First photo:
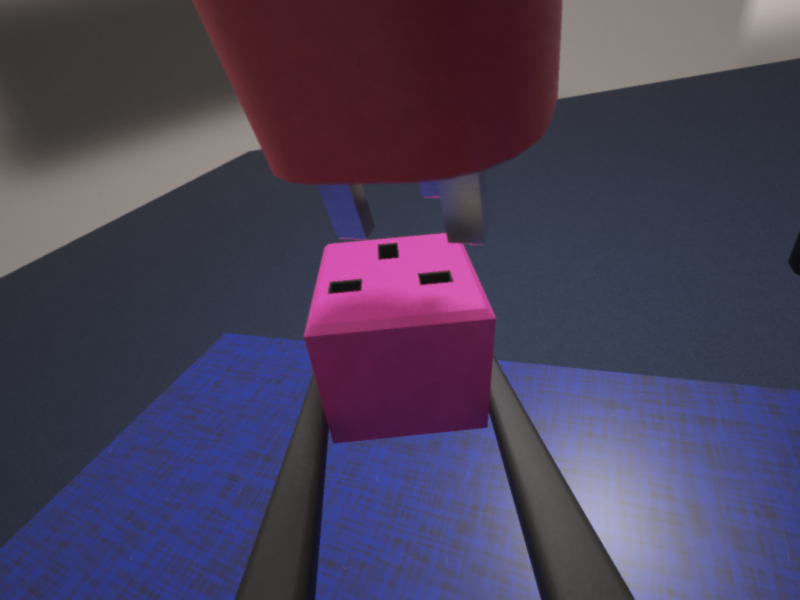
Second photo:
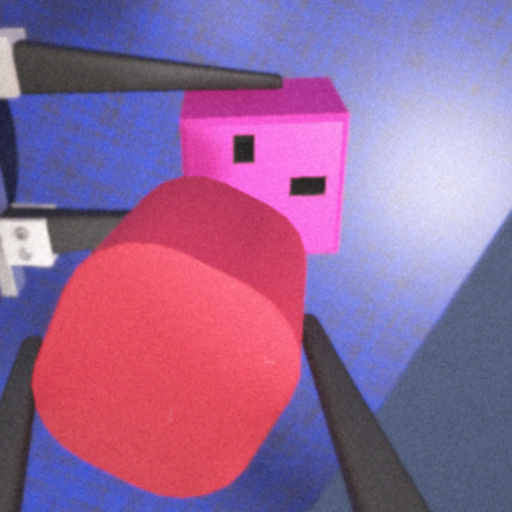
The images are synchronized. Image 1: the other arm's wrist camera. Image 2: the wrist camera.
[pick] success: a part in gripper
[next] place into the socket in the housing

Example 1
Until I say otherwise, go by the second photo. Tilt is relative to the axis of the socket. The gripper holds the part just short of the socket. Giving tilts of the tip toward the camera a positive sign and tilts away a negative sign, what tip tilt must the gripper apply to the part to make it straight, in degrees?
+9°
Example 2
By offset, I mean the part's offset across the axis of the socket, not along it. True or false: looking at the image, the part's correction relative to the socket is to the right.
True
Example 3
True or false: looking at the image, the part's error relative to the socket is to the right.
False
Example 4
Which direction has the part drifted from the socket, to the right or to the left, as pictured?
It has drifted to the left.
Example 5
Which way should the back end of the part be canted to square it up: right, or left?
It should be canted right.
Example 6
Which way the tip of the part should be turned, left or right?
It should be turned to the left.
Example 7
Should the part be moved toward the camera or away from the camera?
toward the camera
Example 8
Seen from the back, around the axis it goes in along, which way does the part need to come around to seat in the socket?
Counterclockwise
